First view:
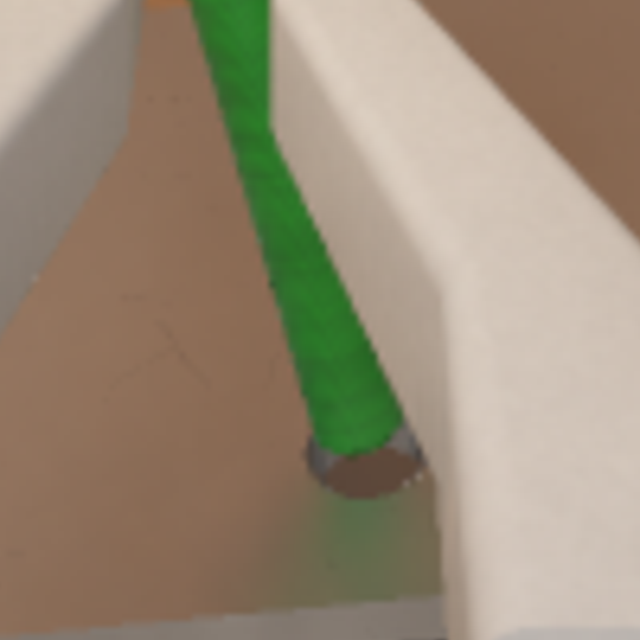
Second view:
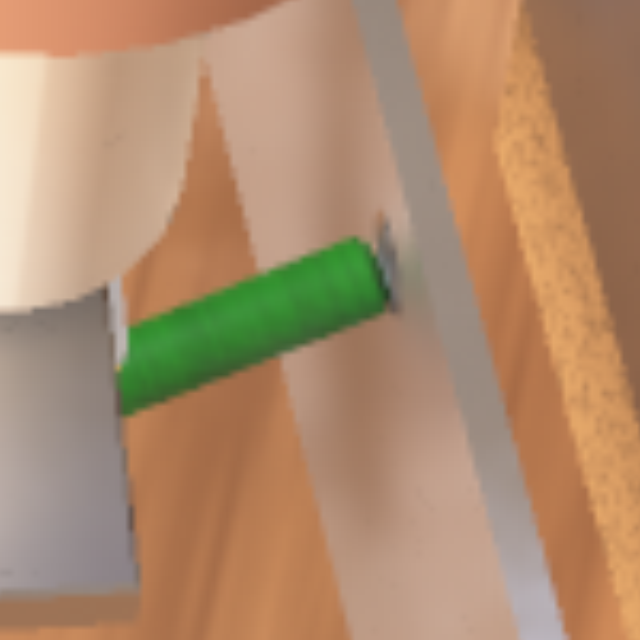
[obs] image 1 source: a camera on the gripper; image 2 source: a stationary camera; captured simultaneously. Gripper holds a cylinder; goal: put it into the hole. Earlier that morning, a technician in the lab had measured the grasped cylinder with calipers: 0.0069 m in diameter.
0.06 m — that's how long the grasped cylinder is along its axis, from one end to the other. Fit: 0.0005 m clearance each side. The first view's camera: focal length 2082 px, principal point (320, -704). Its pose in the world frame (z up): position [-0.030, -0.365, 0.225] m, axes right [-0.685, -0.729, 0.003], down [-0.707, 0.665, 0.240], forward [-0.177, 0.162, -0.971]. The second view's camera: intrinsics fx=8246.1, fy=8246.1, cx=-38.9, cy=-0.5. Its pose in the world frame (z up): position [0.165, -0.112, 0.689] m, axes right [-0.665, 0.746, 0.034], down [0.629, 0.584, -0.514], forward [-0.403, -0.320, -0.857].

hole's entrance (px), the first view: (368, 448)
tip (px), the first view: (363, 432)
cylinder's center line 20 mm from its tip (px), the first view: (288, 171)
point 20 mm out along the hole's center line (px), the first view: (337, 206)
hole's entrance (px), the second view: (388, 262)
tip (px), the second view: (379, 270)
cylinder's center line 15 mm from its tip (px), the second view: (209, 338)
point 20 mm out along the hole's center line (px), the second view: (148, 301)
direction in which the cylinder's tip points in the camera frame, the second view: [0.93, -0.37, 0.07]
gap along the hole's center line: 0.7 mm
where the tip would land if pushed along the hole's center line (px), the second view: (388, 269)
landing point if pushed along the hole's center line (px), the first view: (364, 441)
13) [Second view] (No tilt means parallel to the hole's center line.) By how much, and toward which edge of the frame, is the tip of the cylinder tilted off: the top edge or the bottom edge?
13° toward the top edge
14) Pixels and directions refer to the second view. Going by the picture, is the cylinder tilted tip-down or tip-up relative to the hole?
tip-up
